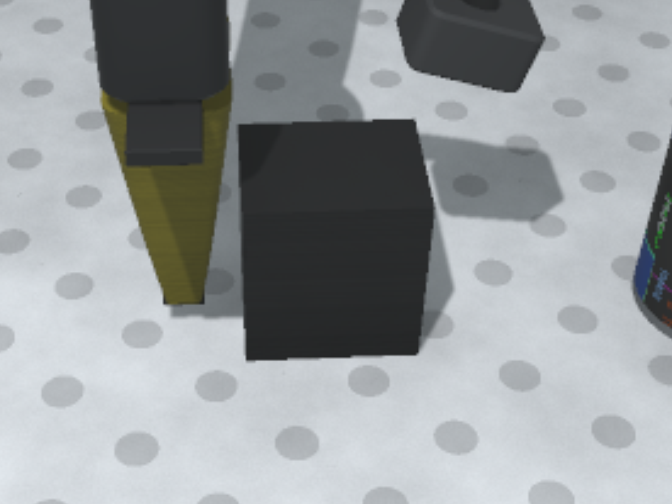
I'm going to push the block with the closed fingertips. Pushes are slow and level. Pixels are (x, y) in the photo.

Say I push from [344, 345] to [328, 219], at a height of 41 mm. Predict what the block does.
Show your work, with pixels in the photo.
In the photo, it goes mostly up.
The center of mass is at [329, 241]. Projected to the push's height, it's at [329, 231].
The push's line passes through the center of mass.
Pushing up, through the center of mass, slides it with almost no turn.
Answer: It slides along with almost no turn.
